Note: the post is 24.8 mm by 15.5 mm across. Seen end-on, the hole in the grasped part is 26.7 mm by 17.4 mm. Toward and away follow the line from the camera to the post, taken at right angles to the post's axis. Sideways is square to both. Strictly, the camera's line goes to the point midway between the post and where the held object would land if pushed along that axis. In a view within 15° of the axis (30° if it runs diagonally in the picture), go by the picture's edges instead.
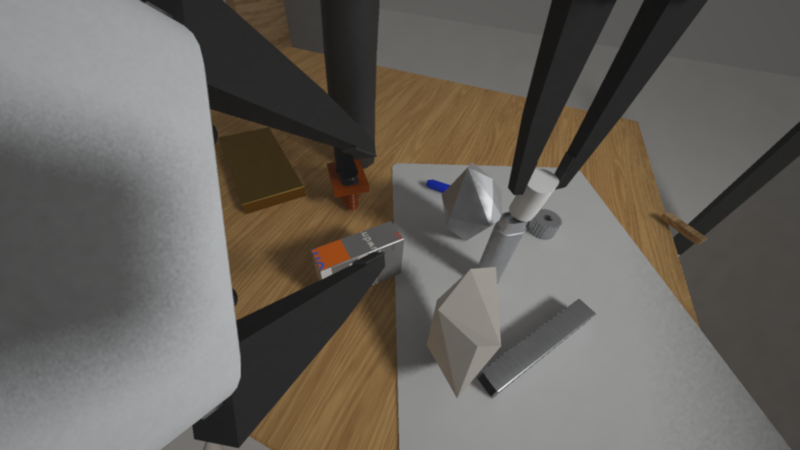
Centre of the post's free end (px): (514, 217)
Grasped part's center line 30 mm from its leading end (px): (540, 184)
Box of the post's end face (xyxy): [501, 210, 528, 224]
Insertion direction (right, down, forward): [-0.05, 0.69, 0.72]
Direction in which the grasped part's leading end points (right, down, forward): [-0.10, 0.61, 0.79]
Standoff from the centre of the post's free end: 11.0 mm
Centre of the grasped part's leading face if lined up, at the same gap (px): (519, 208)
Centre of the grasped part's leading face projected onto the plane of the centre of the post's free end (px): (519, 218)

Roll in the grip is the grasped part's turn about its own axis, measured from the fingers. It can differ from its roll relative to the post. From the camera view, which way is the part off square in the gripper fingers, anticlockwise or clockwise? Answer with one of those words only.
anticlockwise

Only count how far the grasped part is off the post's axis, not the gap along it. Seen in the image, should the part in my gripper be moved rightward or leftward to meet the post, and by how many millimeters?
Leftward, 3.7 mm

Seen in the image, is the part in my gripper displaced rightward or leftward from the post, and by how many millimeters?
Rightward, 3.7 mm

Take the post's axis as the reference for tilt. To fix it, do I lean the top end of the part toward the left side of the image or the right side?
Left side

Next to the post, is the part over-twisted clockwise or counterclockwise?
counterclockwise

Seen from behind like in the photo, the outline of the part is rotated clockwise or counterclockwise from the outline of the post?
counterclockwise

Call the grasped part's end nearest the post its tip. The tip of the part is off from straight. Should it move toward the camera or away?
toward

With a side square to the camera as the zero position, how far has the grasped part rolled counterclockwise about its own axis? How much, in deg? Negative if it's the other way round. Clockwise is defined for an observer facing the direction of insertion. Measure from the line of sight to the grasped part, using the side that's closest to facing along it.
-7
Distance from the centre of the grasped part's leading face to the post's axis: 3.9 mm
